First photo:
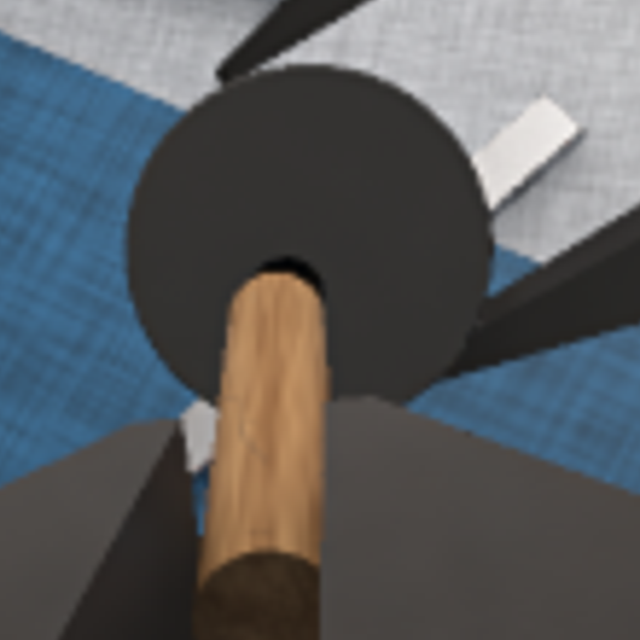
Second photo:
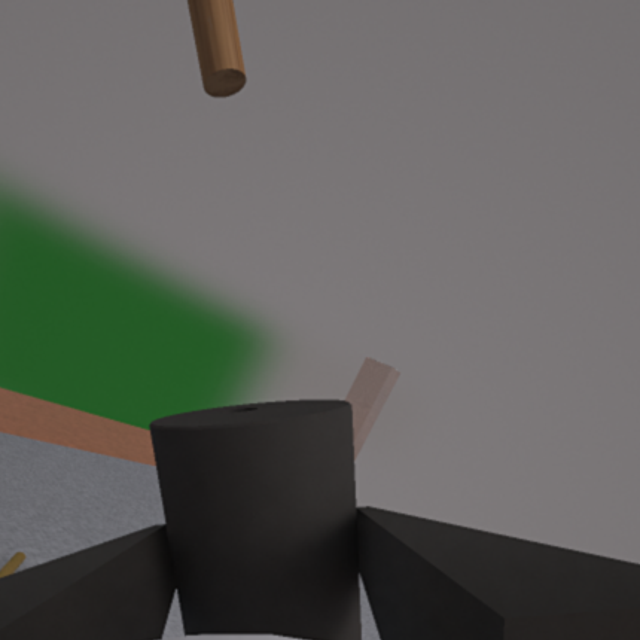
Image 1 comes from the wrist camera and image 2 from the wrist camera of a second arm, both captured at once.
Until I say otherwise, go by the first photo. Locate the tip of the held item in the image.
(276, 319)
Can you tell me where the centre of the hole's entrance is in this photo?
(286, 294)
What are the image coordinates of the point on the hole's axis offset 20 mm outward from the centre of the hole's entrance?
(293, 309)
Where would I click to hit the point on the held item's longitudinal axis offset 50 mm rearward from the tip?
(272, 475)
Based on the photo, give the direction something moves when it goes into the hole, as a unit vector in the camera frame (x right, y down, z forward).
[-0.03, -0.16, 0.99]
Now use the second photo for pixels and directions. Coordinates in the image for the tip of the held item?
(224, 83)
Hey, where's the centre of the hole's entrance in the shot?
(238, 410)
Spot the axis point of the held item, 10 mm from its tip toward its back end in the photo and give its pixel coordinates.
(214, 28)
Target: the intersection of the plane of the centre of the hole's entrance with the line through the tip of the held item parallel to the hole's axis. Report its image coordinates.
(257, 408)
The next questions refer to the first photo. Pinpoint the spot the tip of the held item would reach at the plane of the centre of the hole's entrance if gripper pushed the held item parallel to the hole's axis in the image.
(259, 268)
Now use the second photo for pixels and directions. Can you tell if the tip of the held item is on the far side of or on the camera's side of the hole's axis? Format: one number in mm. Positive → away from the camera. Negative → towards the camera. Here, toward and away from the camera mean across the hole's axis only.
1.0
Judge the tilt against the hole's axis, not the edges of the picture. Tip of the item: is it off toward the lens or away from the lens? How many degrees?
Toward the lens, 6°
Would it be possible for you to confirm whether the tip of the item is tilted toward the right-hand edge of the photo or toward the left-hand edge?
It is tilted toward the right-hand edge.
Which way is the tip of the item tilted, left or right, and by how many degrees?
Right, 5 degrees
